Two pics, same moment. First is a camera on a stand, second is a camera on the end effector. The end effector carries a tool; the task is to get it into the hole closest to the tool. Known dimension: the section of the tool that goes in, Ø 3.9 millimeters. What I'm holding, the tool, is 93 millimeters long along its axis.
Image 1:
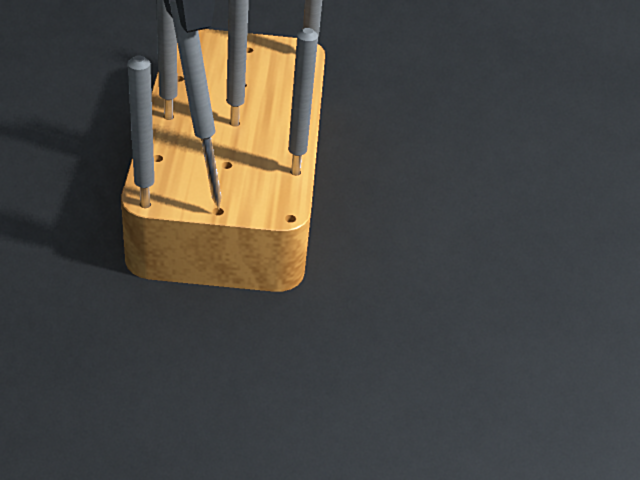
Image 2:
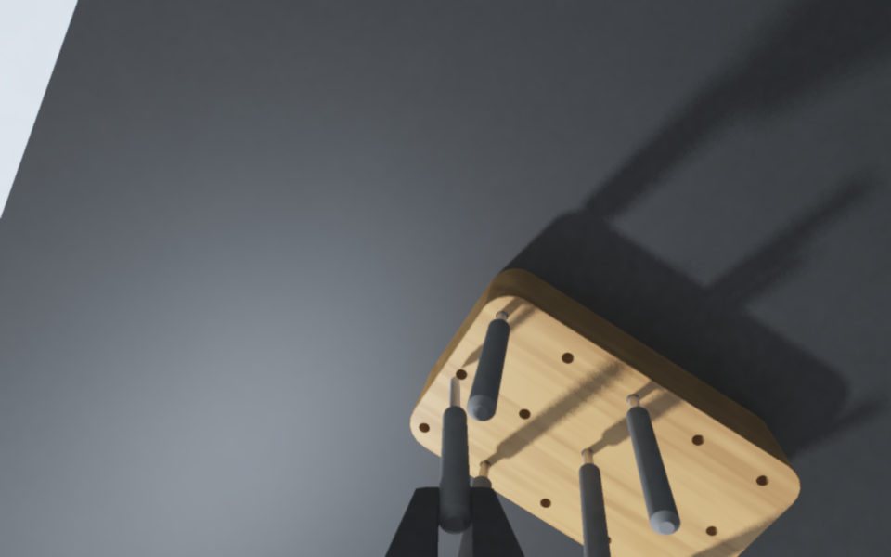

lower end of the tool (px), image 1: [218, 209]
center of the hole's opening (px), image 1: [218, 211]
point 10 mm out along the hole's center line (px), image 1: [218, 192]
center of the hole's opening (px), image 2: [461, 374]
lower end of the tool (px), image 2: [454, 376]
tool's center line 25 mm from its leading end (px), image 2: [454, 403]
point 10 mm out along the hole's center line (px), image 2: [457, 386]
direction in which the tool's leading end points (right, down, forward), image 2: [0.00, -0.20, 0.98]
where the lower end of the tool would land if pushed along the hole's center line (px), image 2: [456, 372]
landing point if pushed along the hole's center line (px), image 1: [218, 215]
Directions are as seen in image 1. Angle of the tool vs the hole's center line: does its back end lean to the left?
yes
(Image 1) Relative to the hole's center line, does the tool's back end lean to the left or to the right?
left
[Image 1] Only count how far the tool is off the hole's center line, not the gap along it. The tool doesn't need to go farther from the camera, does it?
Yes, it does.
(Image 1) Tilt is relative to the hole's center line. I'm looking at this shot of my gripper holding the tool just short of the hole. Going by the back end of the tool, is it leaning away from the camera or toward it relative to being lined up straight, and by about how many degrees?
Away from the camera, 5.6°
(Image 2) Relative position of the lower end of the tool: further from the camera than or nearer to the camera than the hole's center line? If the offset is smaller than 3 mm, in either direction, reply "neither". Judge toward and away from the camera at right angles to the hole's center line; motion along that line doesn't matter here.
neither
